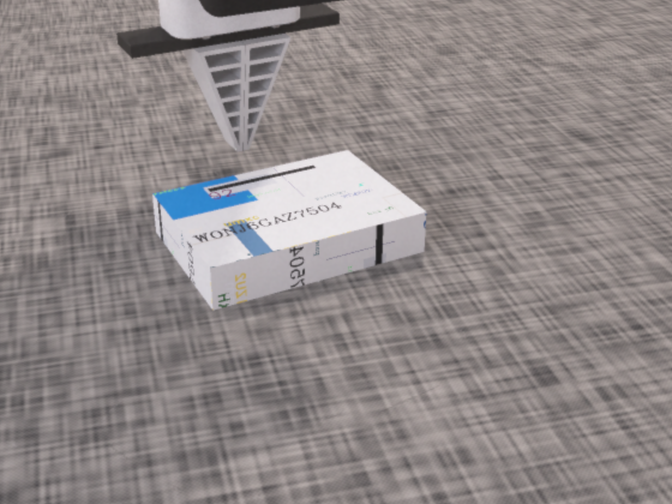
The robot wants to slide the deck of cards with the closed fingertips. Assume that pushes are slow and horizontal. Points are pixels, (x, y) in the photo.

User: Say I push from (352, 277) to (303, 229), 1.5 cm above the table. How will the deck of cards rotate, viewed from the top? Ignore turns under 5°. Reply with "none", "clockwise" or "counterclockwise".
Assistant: none
